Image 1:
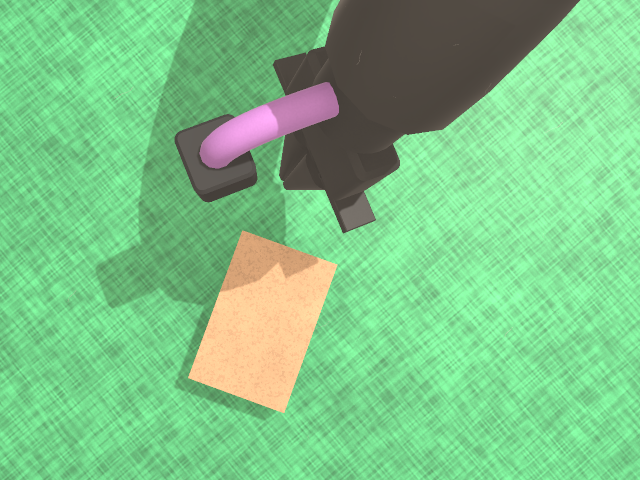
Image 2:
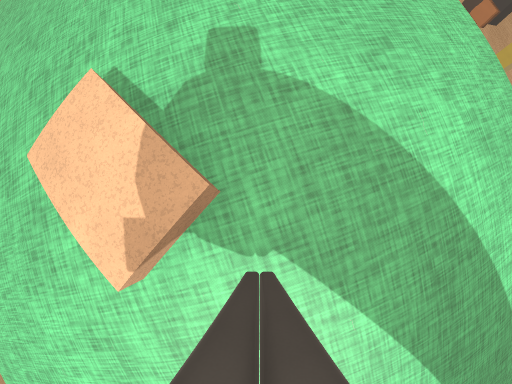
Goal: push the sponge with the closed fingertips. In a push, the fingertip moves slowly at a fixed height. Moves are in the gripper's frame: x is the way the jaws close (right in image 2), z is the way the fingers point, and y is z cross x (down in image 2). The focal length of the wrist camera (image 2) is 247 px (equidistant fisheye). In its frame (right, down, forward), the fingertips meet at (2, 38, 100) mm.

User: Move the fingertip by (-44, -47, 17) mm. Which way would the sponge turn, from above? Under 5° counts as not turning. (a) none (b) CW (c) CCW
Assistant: c

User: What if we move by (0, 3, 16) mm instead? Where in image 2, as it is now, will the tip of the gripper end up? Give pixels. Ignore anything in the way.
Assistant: (259, 267)
